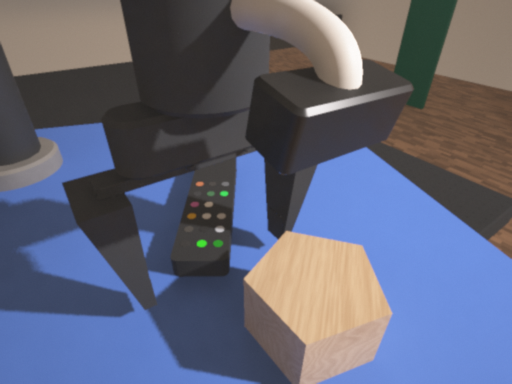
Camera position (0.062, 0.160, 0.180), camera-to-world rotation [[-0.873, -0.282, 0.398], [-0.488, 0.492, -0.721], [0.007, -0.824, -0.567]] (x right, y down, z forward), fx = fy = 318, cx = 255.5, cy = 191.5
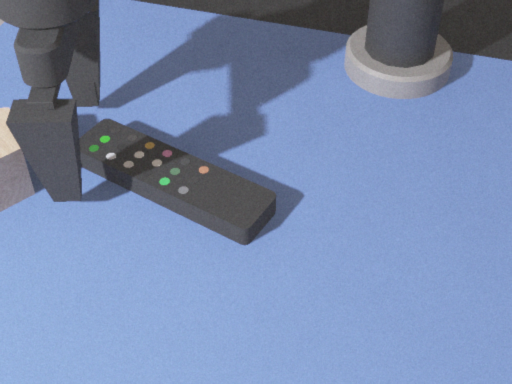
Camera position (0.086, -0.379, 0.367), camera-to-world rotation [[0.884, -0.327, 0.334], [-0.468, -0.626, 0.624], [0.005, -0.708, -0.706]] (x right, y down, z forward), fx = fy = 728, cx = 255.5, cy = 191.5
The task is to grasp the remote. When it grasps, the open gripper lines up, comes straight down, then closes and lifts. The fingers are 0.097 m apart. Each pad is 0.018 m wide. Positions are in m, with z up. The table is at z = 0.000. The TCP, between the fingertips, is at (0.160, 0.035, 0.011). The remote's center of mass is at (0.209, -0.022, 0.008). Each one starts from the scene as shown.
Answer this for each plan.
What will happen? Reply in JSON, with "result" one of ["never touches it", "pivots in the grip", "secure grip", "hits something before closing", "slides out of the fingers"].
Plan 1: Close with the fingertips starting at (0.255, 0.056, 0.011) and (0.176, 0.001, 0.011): {"result": "hits something before closing"}
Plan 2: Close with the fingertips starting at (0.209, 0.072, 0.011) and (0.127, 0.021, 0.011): {"result": "hits something before closing"}
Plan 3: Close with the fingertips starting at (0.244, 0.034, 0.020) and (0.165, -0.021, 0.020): {"result": "never touches it"}
